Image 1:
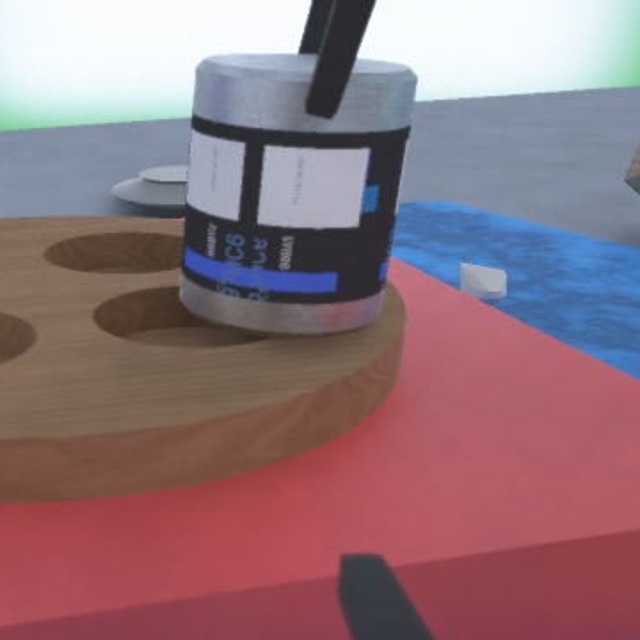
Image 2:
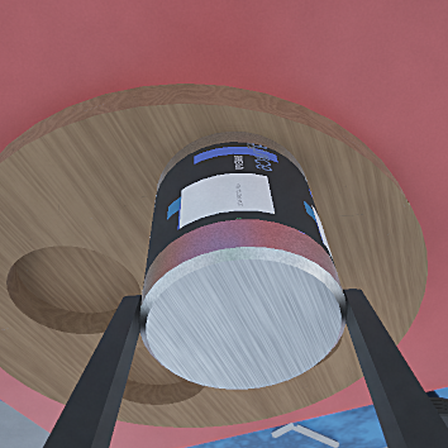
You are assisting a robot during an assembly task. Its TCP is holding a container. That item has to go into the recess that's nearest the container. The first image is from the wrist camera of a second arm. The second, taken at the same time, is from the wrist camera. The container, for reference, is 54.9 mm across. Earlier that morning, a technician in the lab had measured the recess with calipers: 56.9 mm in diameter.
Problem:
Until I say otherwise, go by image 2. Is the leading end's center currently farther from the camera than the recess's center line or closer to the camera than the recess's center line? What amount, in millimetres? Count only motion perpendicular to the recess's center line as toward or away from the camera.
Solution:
Closer, 23 mm
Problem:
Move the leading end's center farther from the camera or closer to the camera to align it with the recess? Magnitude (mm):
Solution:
Farther, 23 mm
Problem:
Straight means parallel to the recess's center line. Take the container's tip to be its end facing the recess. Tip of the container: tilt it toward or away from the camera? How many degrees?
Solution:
Toward, 3°
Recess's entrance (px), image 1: (193, 314)
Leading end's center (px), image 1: (278, 307)
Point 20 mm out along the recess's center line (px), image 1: (195, 243)
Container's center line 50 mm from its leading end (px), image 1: (299, 118)
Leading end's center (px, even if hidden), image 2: (232, 199)
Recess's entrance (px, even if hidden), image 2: (232, 242)
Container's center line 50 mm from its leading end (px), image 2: (240, 296)
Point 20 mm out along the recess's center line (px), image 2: (235, 278)
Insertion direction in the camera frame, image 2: [-0.05, -0.68, 0.73]
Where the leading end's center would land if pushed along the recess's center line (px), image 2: (231, 195)
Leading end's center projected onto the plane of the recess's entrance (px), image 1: (277, 315)
